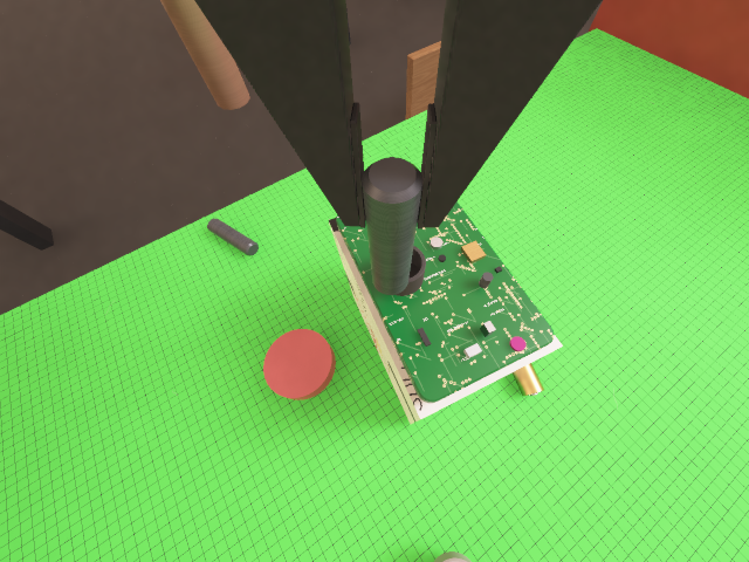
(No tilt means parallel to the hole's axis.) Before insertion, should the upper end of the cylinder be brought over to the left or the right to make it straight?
left
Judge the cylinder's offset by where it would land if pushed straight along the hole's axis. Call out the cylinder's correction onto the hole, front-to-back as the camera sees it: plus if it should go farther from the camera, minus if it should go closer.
+11.5 mm
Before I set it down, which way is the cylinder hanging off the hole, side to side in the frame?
Left
